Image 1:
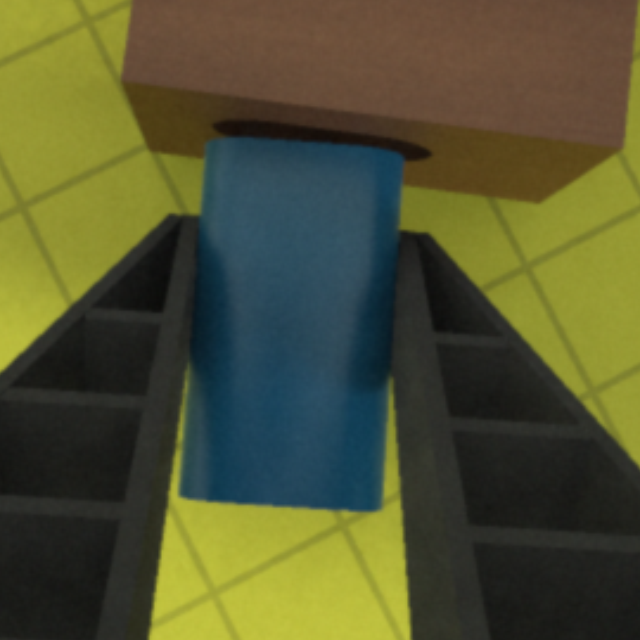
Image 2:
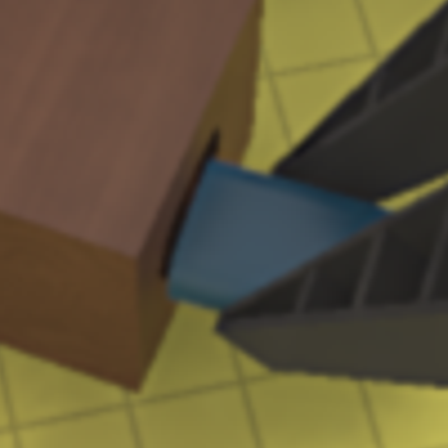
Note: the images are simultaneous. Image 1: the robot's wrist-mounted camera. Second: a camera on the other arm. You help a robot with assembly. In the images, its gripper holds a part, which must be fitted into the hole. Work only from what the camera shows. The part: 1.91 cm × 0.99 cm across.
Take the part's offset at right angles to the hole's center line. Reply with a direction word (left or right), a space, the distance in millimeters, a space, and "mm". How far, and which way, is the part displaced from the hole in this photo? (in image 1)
left 1 mm
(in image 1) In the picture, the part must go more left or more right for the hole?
More right
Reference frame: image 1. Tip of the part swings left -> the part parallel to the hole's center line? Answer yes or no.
No
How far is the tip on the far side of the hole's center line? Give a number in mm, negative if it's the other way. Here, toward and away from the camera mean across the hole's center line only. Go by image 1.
3
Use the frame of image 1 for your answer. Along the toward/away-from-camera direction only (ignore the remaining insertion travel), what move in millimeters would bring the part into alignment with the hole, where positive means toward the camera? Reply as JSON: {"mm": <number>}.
{"mm": 3}
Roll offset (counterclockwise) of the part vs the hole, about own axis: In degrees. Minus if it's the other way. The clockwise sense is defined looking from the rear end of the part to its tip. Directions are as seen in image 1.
0
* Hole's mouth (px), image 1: (322, 141)
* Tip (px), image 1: (304, 152)
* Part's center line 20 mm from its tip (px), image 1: (290, 360)
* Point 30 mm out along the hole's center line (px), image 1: (281, 462)
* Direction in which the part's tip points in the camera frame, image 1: [0.07, -0.99, 0.13]
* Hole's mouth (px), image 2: (190, 204)
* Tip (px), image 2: (191, 228)
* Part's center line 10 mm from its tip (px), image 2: (267, 250)
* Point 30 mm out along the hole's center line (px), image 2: (420, 282)
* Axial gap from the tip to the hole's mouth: 1 mm
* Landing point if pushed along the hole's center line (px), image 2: (186, 227)
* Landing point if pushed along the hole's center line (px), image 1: (305, 145)
